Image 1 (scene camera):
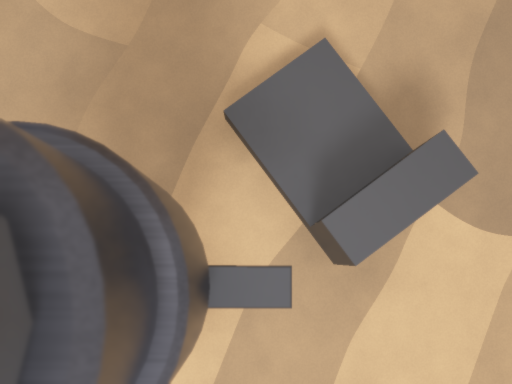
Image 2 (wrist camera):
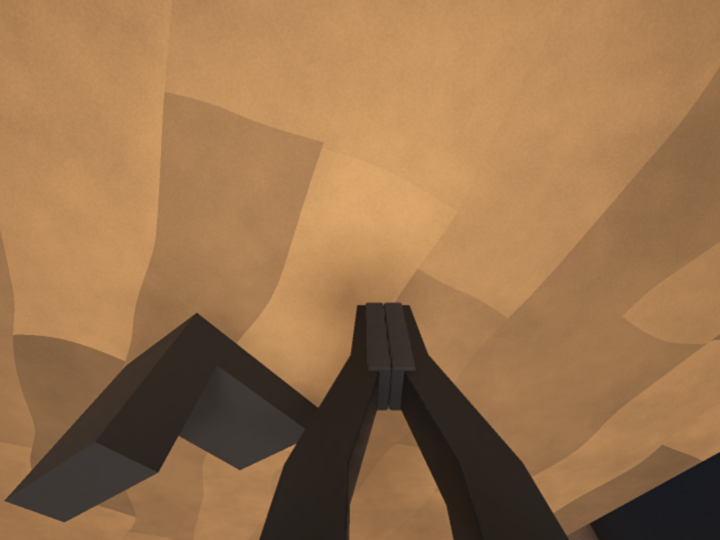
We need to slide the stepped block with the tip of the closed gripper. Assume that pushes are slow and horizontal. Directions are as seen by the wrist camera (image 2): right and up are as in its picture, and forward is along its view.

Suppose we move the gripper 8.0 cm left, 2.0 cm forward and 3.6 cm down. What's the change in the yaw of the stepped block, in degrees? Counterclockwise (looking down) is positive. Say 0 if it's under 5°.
0

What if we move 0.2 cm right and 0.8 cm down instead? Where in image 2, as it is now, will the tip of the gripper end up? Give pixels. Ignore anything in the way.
(387, 341)

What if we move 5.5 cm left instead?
(252, 321)
